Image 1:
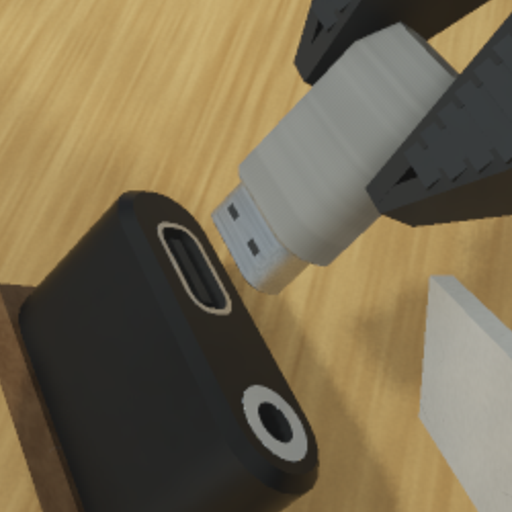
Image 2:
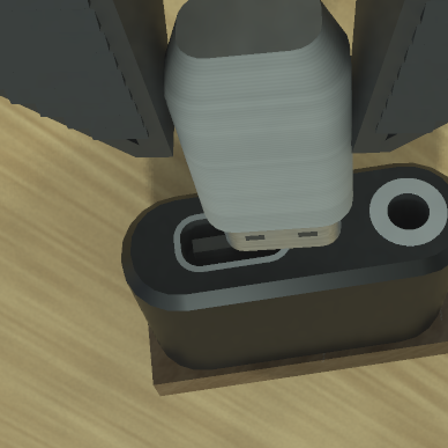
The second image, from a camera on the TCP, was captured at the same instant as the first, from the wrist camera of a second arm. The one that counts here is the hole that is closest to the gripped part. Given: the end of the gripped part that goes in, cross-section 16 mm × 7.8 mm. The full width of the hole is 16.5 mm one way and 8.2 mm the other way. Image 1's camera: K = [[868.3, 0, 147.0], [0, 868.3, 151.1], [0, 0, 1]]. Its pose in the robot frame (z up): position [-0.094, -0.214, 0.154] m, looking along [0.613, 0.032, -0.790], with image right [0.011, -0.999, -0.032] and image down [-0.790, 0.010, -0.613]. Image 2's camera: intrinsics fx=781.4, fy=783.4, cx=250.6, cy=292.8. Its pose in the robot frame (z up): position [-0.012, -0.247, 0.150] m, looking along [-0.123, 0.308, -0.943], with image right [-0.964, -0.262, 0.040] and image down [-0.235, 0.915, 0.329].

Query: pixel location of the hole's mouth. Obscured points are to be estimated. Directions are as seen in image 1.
(194, 267)
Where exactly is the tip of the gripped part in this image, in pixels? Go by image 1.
(243, 252)
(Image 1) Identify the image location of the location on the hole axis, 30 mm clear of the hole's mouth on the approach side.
(322, 142)
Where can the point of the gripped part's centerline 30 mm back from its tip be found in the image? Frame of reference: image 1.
(390, 105)
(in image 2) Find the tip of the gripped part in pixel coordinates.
(283, 224)
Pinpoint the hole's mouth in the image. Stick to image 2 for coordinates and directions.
(232, 237)
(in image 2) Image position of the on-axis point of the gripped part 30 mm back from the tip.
(258, 81)
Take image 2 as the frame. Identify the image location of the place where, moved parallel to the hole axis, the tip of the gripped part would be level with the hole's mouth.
(285, 263)
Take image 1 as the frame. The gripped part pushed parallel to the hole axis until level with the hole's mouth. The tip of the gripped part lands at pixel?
(189, 303)
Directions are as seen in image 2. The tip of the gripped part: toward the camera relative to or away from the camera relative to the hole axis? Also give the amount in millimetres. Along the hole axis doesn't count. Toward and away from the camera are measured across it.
toward, 6 mm
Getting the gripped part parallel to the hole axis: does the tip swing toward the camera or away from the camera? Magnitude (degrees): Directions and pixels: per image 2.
away, 2 deg
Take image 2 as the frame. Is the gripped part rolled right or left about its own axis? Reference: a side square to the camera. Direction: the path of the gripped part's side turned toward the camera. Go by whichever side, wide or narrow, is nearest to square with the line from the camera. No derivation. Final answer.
left
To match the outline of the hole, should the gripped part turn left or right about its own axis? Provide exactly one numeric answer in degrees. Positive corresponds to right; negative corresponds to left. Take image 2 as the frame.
7
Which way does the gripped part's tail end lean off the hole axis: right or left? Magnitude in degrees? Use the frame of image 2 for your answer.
left, 3 deg
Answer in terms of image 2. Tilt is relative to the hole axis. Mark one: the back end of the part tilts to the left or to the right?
left
